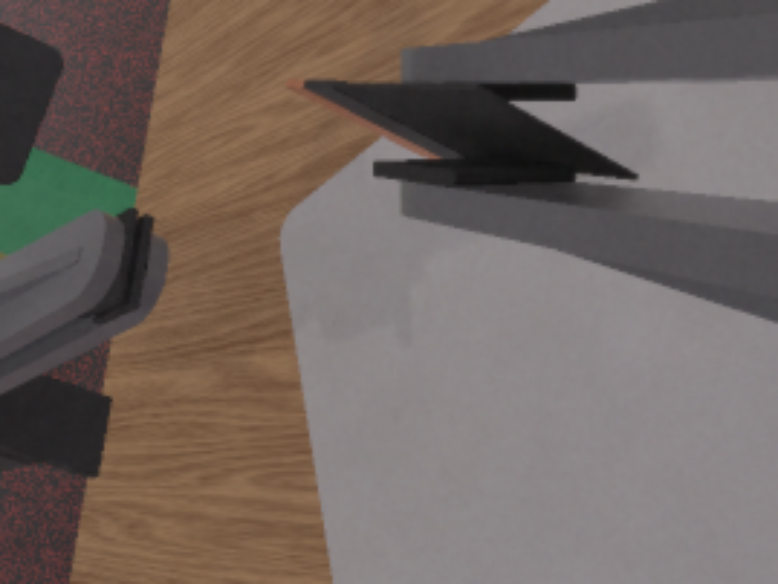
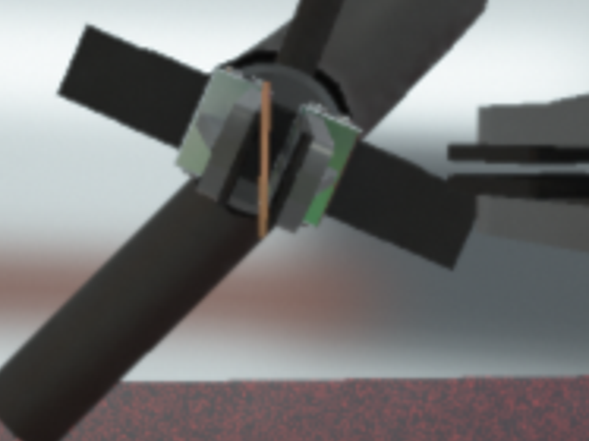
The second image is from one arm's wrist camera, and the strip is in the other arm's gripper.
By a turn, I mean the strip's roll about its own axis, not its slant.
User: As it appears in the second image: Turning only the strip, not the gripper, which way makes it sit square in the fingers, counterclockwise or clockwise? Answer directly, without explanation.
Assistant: clockwise
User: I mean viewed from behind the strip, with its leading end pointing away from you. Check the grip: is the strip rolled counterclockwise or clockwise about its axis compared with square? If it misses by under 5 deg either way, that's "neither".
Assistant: clockwise
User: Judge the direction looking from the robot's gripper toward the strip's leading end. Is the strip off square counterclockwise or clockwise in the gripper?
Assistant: clockwise
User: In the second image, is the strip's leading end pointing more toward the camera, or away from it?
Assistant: toward
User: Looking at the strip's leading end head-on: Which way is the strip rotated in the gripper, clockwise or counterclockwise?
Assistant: counterclockwise
